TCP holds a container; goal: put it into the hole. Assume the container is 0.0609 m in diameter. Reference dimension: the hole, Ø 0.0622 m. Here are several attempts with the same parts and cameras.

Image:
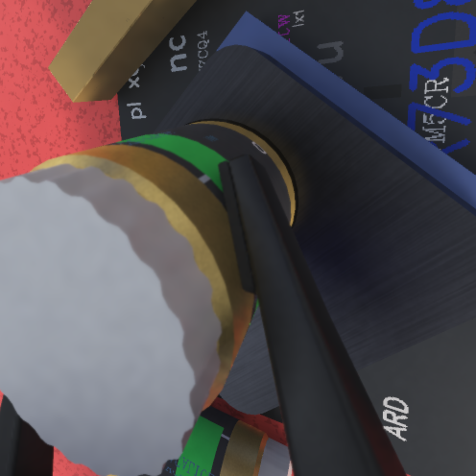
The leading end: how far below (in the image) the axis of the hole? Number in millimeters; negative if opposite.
0.0
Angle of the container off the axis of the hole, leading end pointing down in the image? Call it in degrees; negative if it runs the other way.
0
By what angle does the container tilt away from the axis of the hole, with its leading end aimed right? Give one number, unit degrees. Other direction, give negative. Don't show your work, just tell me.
0
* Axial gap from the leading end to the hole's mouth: 1.8 mm

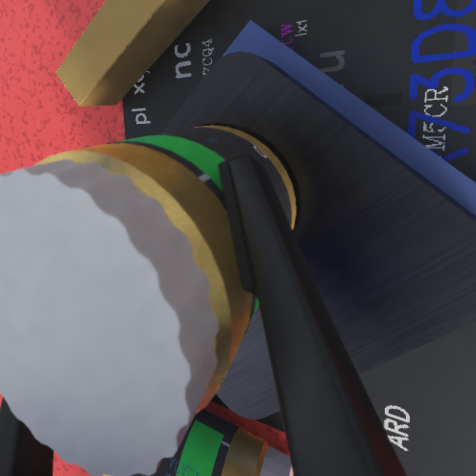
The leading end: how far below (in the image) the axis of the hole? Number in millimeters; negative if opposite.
-0.1
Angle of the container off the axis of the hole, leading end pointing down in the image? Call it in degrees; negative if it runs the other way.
0
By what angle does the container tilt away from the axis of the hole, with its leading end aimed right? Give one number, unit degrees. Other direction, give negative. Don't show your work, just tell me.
0
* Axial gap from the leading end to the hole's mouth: 4.9 mm

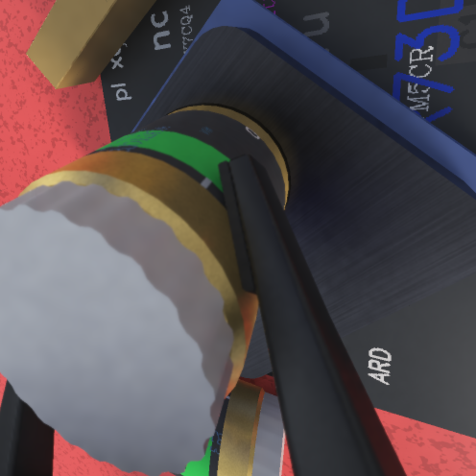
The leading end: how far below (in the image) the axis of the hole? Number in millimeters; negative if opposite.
-0.2
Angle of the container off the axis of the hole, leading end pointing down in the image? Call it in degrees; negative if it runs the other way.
0
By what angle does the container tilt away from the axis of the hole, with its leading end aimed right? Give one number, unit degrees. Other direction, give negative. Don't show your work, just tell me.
0
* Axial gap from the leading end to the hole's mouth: 0.7 mm

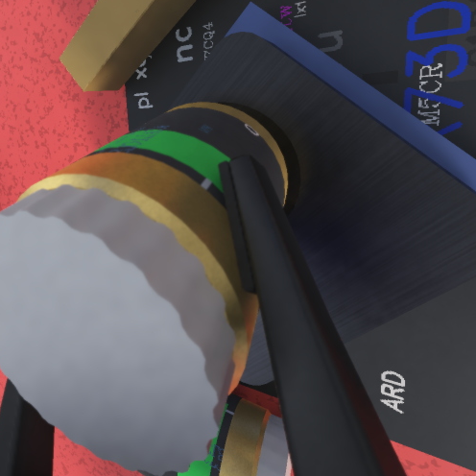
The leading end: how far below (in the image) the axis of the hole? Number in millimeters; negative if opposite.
-1.9
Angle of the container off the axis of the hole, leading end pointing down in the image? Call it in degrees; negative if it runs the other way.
-8
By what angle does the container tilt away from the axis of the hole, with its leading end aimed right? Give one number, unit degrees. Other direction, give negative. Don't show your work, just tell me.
-4
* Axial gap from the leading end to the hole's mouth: 11.2 mm

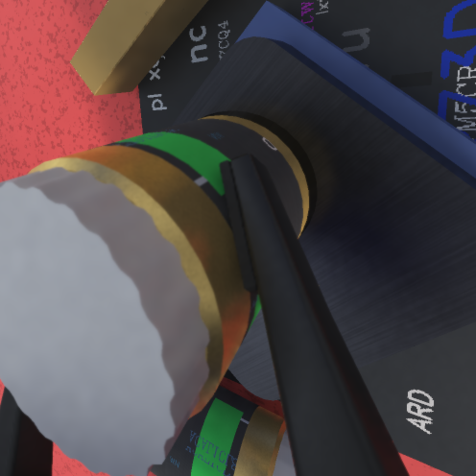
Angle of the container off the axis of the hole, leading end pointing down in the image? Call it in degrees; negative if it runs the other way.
0
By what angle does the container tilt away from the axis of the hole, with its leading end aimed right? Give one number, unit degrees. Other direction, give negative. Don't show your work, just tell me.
0
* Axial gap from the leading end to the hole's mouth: 8.6 mm

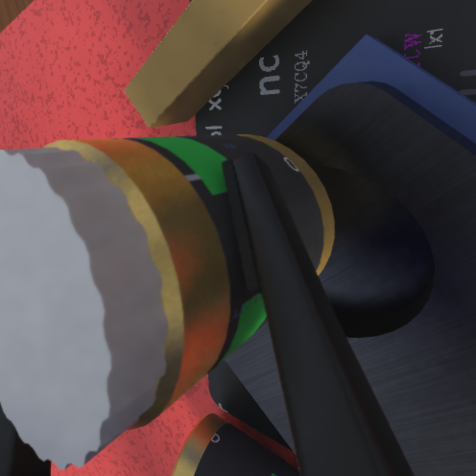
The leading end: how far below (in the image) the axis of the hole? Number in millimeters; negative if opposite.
-9.2
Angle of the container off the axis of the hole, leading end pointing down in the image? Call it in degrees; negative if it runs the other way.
6
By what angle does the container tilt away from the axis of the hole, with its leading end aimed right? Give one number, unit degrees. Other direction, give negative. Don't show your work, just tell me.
4
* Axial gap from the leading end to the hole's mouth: 7.5 mm

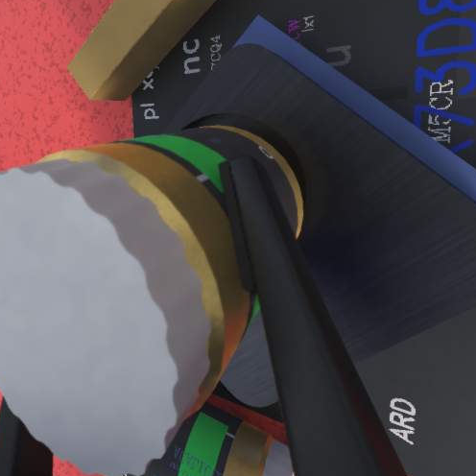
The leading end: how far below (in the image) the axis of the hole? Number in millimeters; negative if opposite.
3.6
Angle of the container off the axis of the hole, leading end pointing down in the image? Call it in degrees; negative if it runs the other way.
-1
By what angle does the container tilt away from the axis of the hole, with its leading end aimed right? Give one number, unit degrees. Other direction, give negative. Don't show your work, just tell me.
1
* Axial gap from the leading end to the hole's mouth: 10.9 mm

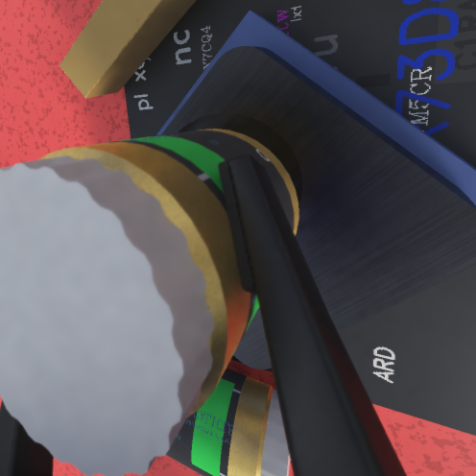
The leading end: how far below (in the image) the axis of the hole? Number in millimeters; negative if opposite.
2.4
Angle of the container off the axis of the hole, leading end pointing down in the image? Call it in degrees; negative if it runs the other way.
7
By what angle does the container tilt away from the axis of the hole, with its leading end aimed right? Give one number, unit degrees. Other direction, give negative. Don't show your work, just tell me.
5
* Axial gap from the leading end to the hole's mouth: 21.9 mm
